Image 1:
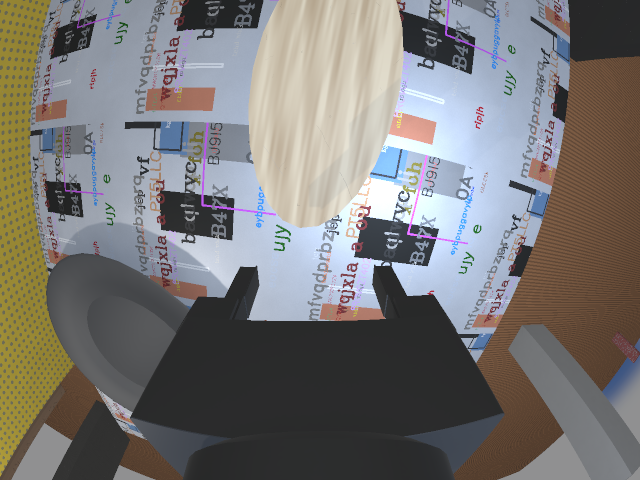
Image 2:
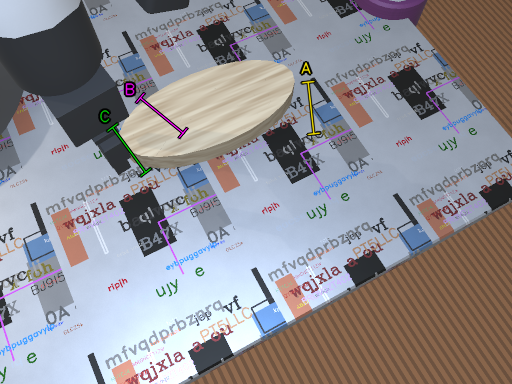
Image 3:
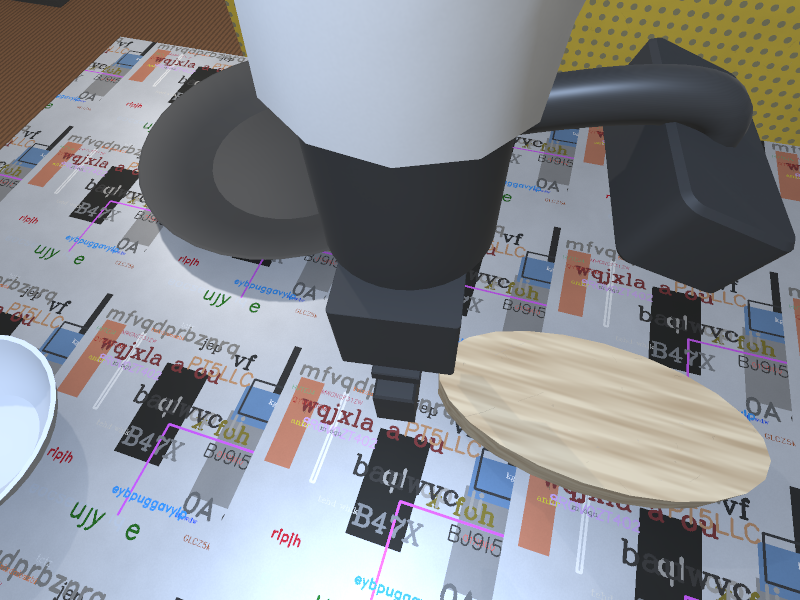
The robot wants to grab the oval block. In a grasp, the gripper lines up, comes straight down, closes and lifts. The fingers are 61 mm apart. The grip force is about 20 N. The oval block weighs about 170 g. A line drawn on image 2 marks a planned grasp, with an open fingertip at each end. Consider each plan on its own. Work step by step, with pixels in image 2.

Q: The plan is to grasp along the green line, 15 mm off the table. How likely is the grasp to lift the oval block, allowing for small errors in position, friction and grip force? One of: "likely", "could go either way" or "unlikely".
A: Open fingertips: [112, 127] and [145, 172]
Way in: clear.
The fingers overlap it by 9 mm from their tips.
They meet a corner or a slope.
That's too steep for friction to hold.
Answer: unlikely

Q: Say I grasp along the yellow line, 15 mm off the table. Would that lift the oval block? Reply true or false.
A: Open fingertips: [308, 82] and [313, 133]
Way in: clear.
Between the pads: nothing. They close 9 mm to the side of it.
Answer: false
